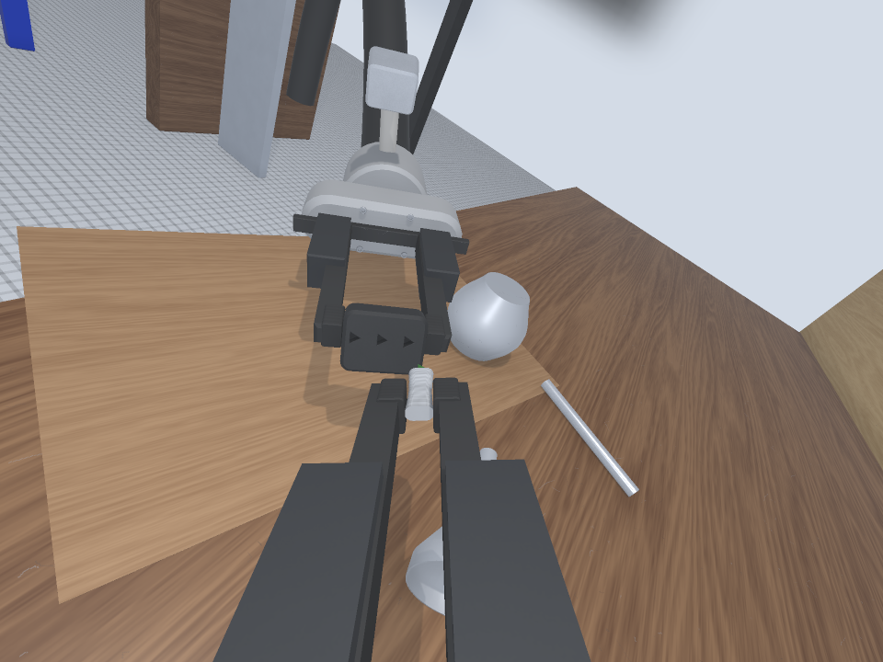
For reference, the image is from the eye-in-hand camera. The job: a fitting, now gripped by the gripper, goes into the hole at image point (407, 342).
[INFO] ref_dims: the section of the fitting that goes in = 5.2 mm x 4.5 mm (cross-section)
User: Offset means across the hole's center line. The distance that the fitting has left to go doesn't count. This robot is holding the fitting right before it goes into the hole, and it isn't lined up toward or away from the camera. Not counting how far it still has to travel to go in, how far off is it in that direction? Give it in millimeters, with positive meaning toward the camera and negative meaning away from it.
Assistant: -7.9 mm
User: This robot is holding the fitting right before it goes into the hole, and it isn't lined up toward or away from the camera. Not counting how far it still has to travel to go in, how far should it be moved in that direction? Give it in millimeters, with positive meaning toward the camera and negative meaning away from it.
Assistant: +7.9 mm
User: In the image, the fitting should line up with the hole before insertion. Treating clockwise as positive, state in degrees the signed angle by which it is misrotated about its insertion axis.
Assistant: -9.3°
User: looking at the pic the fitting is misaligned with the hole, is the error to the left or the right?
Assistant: to the right
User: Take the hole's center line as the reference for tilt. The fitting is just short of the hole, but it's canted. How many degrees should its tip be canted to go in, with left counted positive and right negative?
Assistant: +9.5°
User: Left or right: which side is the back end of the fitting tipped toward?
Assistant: Left
